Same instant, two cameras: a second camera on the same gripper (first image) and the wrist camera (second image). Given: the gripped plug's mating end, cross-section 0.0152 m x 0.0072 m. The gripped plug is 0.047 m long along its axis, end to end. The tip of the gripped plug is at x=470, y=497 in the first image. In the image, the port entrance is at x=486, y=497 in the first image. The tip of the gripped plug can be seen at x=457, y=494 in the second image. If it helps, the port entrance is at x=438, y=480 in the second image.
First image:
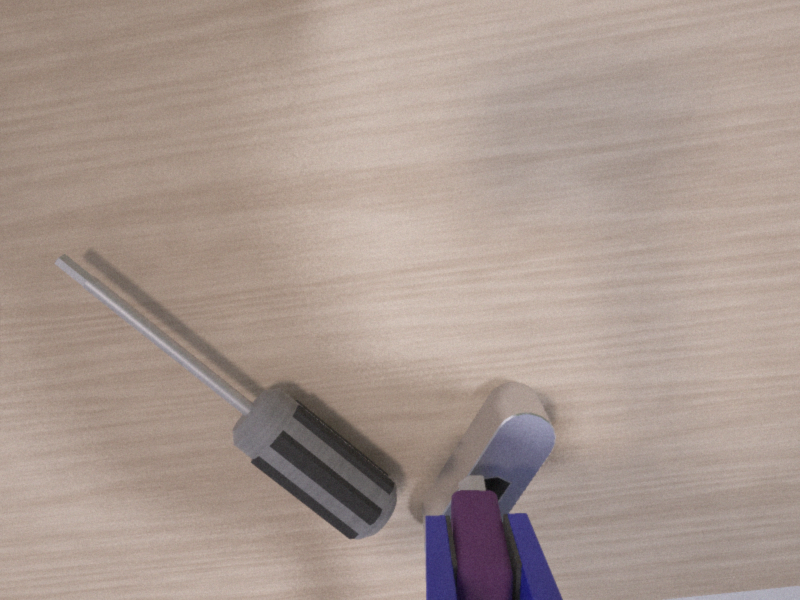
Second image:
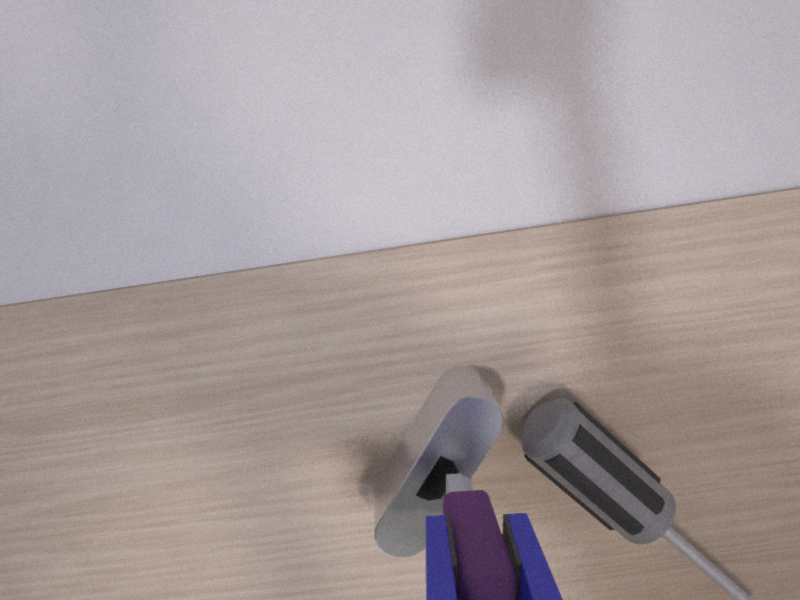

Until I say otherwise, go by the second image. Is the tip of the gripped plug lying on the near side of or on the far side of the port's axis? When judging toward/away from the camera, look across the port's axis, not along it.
far side
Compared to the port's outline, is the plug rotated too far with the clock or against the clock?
against
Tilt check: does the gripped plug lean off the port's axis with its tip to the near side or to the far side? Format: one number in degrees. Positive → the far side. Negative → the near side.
-1
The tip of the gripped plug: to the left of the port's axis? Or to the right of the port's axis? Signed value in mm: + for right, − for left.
4.8
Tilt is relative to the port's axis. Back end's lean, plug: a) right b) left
a
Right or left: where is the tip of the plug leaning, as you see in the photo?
left
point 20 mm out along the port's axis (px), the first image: x=496, y=543
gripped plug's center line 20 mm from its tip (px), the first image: x=476, y=543
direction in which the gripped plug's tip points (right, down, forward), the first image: [0.04, -0.27, 0.96]
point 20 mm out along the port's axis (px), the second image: x=446, y=526
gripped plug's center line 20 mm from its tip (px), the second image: x=471, y=544
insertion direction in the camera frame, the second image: [-0.04, -0.31, 0.95]
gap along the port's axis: 3.6 mm
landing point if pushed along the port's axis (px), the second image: x=456, y=487
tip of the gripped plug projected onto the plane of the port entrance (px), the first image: x=469, y=490
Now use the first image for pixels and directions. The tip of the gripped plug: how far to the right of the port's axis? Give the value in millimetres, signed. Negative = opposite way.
-4.7
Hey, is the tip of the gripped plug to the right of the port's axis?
no
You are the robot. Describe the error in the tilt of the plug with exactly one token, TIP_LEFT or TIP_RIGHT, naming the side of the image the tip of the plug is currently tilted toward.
TIP_RIGHT
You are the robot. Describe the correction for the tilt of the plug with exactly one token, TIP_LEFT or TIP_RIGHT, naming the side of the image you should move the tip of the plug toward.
TIP_LEFT
